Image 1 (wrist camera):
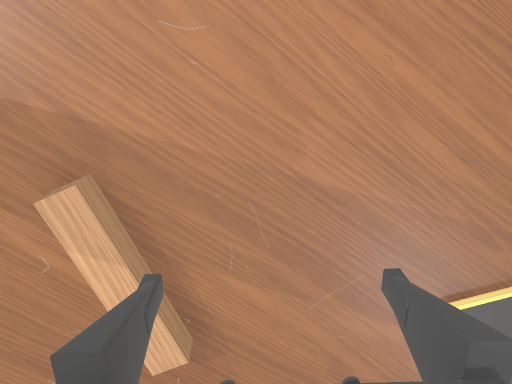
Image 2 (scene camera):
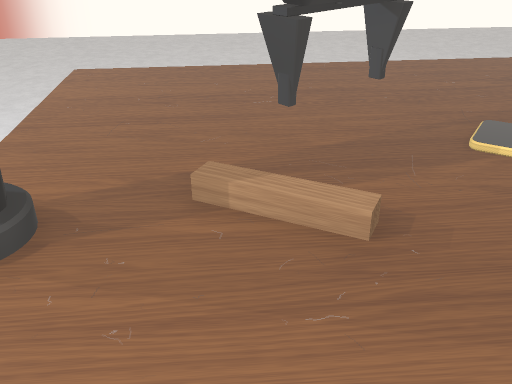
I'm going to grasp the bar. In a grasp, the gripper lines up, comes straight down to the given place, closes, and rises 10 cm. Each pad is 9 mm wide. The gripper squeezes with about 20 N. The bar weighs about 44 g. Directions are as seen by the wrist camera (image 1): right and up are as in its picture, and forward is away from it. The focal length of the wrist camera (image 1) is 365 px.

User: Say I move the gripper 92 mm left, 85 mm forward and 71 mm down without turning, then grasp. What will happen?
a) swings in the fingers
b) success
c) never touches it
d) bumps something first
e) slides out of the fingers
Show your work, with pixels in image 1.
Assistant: Open fingertips: (61, 355) and (207, 351)
Their height above the table: 5 mm
Way in: clear.
The fingers overlap it by 16 mm from their tips.
Width at the pads: 27 mm
Once gripped, the pads press on it about 5° from head-on.
Weight: about 44 g
Center of mass: (123, 280), 65 mm horizontally from the middle of where it's gripped
The pads can hold that.
Answer: b

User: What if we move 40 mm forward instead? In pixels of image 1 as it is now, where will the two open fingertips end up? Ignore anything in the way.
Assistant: (181, 266) and (357, 262)
